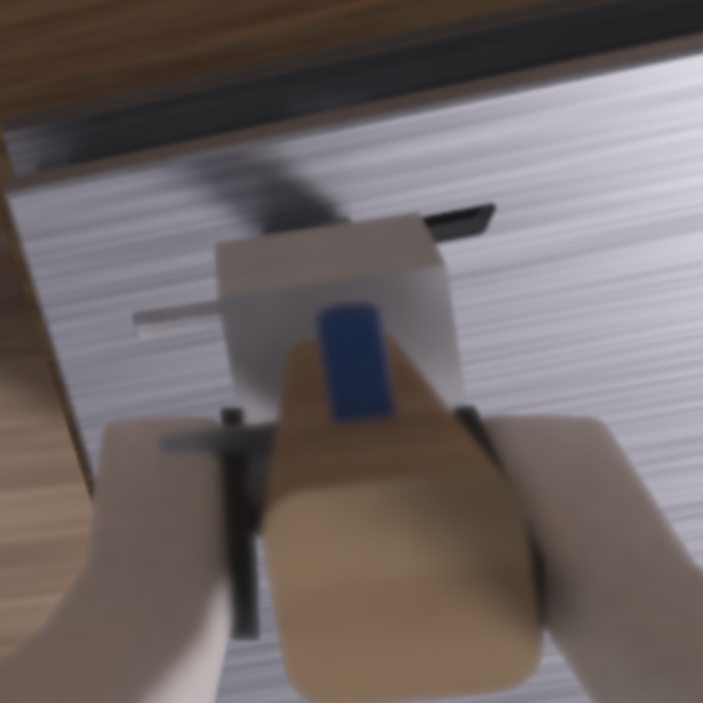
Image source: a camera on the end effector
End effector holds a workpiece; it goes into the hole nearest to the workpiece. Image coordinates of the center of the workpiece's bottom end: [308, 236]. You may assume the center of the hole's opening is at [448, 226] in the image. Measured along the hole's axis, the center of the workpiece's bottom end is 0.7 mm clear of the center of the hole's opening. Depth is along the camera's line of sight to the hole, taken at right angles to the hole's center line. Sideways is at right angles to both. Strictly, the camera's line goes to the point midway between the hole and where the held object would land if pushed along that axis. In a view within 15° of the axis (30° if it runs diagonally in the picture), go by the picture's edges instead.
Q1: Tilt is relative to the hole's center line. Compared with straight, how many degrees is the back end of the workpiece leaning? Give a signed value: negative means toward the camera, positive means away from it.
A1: -22°

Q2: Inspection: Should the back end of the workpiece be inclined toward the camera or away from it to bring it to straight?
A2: The back end should be inclined 22° away from the camera.

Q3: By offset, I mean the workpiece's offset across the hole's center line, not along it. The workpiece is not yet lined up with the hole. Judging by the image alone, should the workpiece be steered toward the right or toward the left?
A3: Toward the right

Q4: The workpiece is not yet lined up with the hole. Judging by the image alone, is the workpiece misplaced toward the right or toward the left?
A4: Toward the left

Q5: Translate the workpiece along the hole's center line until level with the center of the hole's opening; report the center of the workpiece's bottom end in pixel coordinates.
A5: [306, 231]
